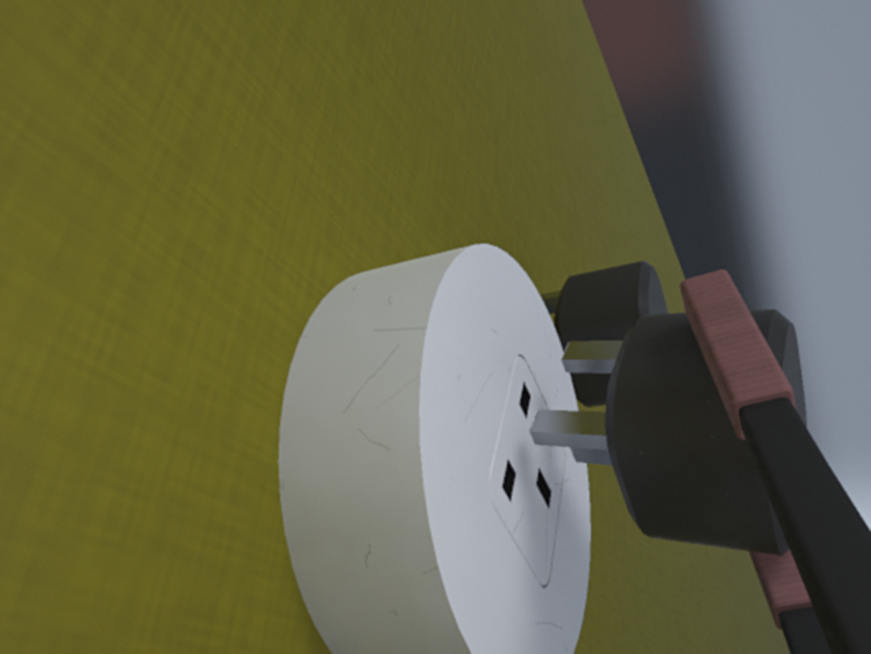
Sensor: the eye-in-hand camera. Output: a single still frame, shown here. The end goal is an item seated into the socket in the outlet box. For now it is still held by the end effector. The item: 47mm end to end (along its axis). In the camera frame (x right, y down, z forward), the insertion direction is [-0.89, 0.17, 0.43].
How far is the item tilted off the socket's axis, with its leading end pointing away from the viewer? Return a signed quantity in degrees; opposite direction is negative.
6

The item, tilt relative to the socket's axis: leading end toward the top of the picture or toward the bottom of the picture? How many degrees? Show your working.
Leading end at (563, 420)
30 mm back along its center line: (701, 427)
If it were straight, that would be at (702, 404)
The difference has a component of 23.1 px toward the bottom of the picture
At about 4.98 px/mm, that's 23.1 / 4.98 = 4.6 mm
Its back end leans asin(4.6 / 30) = 9° that way, so its leading end points toward the top of the picture
Final answer: 9 degrees up

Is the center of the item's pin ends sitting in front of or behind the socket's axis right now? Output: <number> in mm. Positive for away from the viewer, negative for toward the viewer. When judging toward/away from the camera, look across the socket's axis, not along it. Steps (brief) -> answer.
Leading end at (563, 420), socket at (532, 466)
Gap along the axis ≈ 5.7 mm
Pushed straight in, it lands at (539, 423)
Its miss has a component of 11.6 px away from the viewer
Scale that way ≈ 1.51 px/mm
Offset = 11.6 / 1.51 = 7.7 mm
Final answer: 7.7

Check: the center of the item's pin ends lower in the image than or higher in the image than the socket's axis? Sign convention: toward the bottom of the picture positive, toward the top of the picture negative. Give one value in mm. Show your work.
Leading end at (563, 420), socket at (532, 466)
Gap along the axis ≈ 5.7 mm
Pushed straight in, it lands at (539, 423)
Its miss has a component of 42.1 px toward the top of the picture
Scale that way ≈ 4.57 px/mm
Offset = 42.1 / 4.57 = 9.2 mm
Final answer: -9.2

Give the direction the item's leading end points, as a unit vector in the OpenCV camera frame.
[-0.84, 0.03, 0.55]

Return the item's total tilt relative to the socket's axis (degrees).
11
